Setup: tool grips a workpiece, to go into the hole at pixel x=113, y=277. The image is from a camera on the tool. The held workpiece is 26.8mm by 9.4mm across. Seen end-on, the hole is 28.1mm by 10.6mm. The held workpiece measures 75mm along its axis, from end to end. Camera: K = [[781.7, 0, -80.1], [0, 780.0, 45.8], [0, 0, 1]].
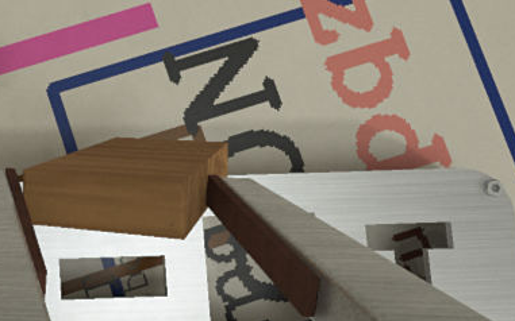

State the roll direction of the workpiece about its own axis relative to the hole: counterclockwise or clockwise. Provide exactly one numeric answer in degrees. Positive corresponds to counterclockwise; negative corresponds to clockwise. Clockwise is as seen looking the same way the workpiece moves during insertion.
-4
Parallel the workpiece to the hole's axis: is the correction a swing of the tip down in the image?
Yes
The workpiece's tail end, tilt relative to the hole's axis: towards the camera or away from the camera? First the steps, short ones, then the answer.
Tip at (170, 158)
50 mm back along its center line: (129, 184)
If it were straight, that would be at (256, 160)
The difference has a component of 107.4 px towards the camera
At about 5.3 px/mm, that's 107.4 / 5.3 = 20.3 mm
Its tail end leans asin(20.3 / 50) = 24° that way, so its tip points away from the camera
So: Towards
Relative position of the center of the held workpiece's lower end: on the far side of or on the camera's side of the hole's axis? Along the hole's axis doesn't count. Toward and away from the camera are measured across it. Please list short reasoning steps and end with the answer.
Tip at (170, 158), hole at (113, 277)
Gap along the axis ≈ 13.3 mm
Pushed straight in, it lands at (154, 157)
Its miss has a component of 10.4 px away from the camera
Scale that way ≈ 3.81 px/mm
Offset = 10.4 / 3.81 = 2.7 mm
So: Far side
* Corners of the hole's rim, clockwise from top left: (58, 258), (164, 255), (167, 296), (61, 300)
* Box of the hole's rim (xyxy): [58, 255, 167, 300]
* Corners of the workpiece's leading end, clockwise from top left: (118, 138), (225, 143), (225, 178), (118, 171)
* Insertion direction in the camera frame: [-0.01, 0.13, 0.99]
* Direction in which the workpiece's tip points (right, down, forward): [0.45, 0.03, 0.89]
